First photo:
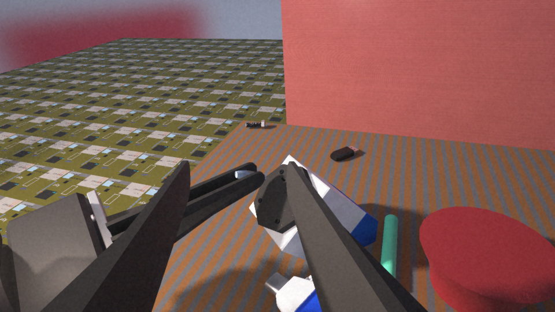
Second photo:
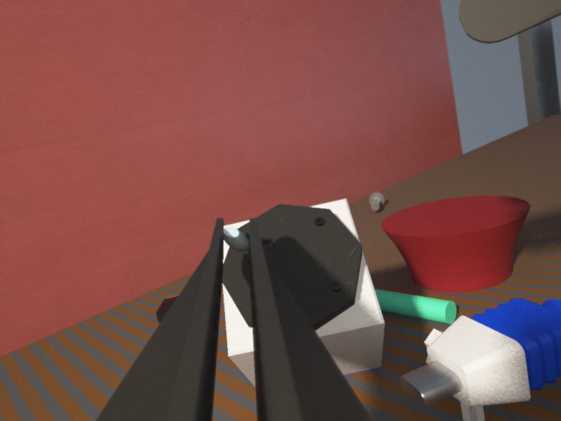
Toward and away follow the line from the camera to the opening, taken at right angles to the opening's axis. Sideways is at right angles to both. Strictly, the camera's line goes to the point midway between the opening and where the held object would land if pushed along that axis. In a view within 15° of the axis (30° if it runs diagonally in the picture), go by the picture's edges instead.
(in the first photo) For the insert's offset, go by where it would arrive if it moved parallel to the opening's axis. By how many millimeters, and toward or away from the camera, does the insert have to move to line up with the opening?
9.4 mm toward the camera.
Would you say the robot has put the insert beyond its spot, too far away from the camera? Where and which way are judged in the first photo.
Yes
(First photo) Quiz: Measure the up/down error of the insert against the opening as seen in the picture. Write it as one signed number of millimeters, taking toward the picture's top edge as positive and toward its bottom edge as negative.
-6.2 mm
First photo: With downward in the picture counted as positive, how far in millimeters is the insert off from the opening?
+6.2 mm
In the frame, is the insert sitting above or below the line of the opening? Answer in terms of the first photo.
Below
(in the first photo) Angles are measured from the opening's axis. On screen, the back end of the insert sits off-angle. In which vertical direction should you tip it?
Up
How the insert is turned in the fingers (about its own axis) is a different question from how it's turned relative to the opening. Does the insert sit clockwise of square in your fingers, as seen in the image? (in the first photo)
Yes
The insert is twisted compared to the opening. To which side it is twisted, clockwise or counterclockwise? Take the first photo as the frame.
Clockwise
